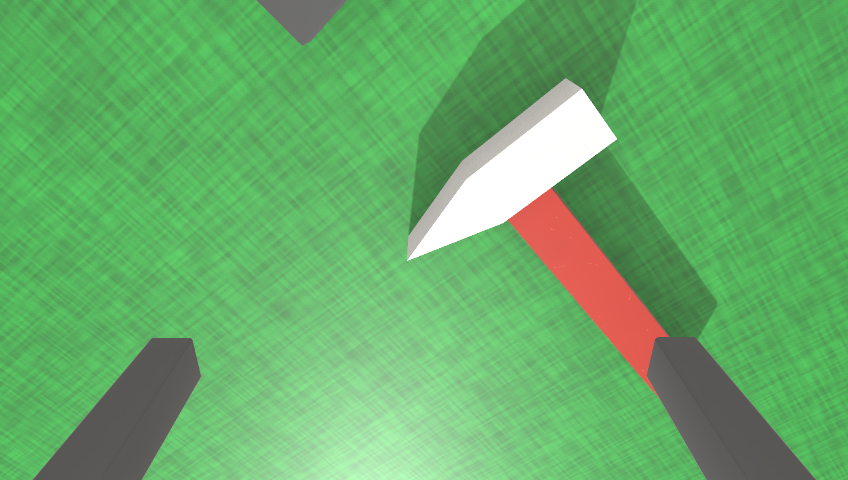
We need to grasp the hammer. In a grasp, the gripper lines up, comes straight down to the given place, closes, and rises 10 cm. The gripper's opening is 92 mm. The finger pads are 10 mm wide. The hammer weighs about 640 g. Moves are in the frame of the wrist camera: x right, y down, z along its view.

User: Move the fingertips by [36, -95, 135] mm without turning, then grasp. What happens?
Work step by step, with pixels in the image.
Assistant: Open fingertips: [402, 86] and [602, 86]
Their height above the table: 12 mm
Way in: clear.
The fingers overlap it by 17 mm from their tips.
They only catch its edge, so the first finger pushes it aside.
Answer: A finger catches its edge, and pushes it aside.

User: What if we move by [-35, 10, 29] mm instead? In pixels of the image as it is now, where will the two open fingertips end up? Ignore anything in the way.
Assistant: [109, 369] and [464, 369]

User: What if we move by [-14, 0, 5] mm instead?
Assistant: [142, 352] and [574, 352]

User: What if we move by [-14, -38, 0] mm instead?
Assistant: [127, 169] and [581, 168]

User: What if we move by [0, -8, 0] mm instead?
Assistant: [196, 321] and [650, 320]
